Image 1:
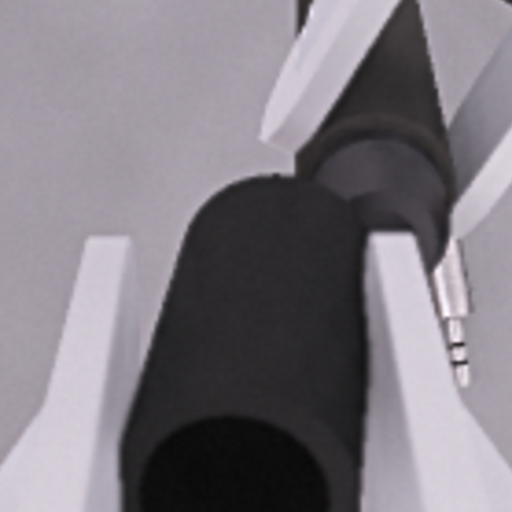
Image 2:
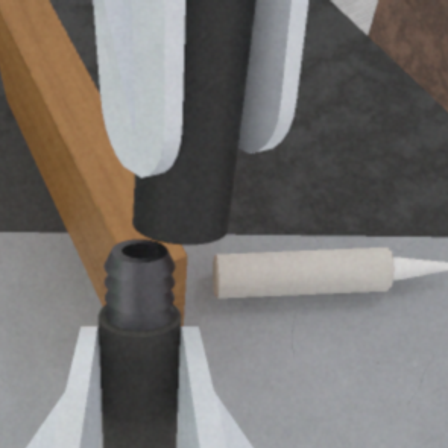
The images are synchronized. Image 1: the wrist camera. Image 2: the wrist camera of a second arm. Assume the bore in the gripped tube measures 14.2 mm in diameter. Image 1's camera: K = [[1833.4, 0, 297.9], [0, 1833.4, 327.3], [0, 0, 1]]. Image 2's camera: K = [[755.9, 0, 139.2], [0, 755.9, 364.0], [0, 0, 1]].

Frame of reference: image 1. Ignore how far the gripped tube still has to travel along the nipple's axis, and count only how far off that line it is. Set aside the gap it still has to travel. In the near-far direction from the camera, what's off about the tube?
It's too far from the camera.
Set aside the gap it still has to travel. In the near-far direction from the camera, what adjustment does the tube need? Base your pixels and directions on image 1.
Move it nearer the camera.
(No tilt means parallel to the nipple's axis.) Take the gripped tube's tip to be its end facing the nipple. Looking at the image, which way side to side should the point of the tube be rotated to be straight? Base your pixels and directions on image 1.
Left
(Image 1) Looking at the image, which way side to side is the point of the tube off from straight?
Right
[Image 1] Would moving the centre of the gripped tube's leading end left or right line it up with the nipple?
Right
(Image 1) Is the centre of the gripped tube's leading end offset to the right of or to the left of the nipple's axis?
Left
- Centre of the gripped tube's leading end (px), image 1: (278, 265)
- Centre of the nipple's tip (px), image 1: (381, 243)
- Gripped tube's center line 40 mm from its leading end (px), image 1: (237, 480)
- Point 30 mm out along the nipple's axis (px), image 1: (395, 387)
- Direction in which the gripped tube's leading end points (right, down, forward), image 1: [0.07, -0.43, 0.90]
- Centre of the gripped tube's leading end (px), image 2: (180, 227)
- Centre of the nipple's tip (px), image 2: (139, 250)
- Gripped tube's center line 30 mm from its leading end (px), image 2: (194, 62)
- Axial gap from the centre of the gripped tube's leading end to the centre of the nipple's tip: 2.2 mm
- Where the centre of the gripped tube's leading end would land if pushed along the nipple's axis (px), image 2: (179, 238)
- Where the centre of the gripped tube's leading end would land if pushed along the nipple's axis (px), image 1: (279, 255)
